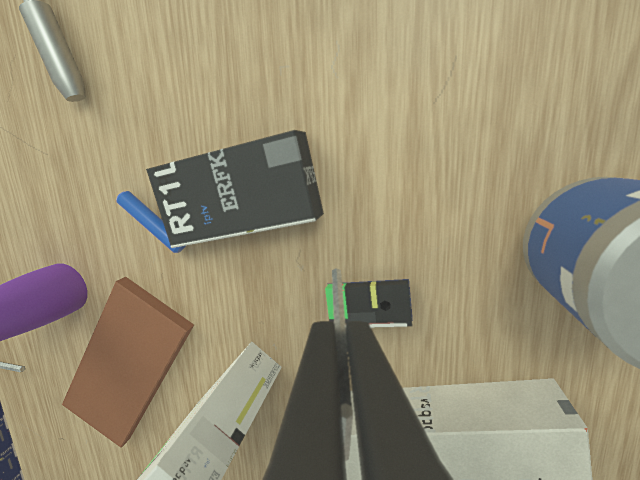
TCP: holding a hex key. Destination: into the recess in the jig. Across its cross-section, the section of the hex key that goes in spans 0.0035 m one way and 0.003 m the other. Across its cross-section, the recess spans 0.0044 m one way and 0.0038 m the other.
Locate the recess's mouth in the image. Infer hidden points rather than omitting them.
[385, 305]
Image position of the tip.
[336, 271]
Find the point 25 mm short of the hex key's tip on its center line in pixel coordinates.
[339, 327]
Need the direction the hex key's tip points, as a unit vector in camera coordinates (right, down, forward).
[0.00, -0.55, 0.84]
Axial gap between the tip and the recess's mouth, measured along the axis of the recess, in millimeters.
16.3 mm
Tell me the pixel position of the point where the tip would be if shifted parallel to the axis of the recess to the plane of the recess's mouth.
[343, 260]
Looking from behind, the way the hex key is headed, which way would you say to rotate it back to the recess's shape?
Counterclockwise.
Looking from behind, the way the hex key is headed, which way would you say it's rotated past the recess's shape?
Clockwise.
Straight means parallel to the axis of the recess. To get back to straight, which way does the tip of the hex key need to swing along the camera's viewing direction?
Away from the camera
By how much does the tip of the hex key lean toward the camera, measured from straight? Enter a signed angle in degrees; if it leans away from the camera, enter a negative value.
19°
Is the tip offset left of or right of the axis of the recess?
Left
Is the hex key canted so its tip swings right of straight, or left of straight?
Left
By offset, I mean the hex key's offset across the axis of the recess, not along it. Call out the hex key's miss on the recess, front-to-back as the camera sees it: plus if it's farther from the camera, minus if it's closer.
-11.7 mm
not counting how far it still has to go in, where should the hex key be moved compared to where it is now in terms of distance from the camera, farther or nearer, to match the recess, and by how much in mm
farther, 11.7 mm
